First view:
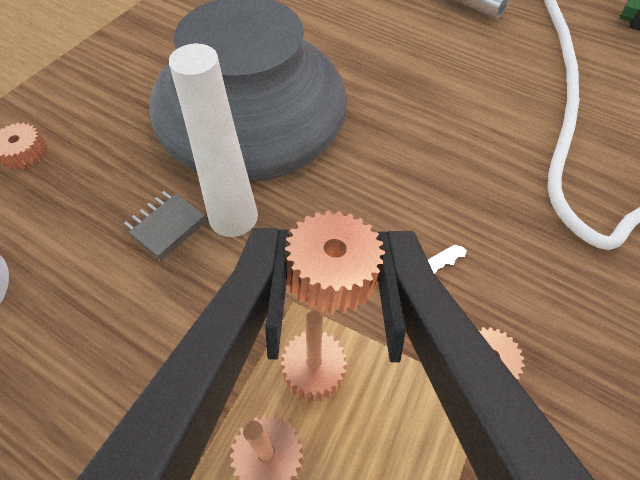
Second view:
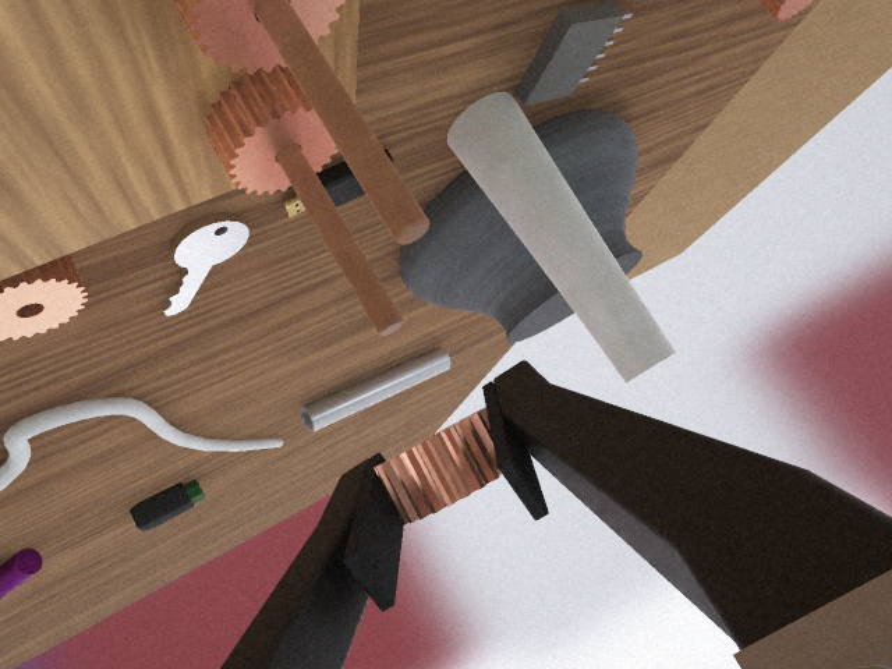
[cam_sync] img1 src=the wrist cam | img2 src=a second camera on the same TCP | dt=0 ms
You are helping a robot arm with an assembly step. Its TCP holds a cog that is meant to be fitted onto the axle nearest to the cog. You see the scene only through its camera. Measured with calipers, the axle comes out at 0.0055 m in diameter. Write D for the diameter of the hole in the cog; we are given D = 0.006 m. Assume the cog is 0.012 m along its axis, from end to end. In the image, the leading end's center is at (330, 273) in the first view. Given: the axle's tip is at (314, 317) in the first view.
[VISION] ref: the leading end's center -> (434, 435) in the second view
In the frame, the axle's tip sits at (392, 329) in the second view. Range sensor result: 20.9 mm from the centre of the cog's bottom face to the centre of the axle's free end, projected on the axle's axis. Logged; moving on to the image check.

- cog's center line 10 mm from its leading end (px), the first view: (334, 251)
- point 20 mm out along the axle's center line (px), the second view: (445, 419)
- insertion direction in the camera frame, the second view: [-0.51, -0.83, 0.23]
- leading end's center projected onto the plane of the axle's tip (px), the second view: (380, 344)
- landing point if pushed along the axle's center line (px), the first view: (328, 304)

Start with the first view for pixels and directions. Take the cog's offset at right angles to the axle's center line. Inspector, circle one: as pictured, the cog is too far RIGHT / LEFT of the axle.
Right

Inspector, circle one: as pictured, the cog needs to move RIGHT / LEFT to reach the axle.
Left

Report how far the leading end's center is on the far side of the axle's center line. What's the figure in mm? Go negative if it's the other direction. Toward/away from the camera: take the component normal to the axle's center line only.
4.7

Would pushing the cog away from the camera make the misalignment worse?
Yes

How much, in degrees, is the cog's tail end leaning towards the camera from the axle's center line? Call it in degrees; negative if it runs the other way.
-6

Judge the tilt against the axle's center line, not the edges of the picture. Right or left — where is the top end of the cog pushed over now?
It is pushed over to the right.

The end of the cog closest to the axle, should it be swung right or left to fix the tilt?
It should be swung right.
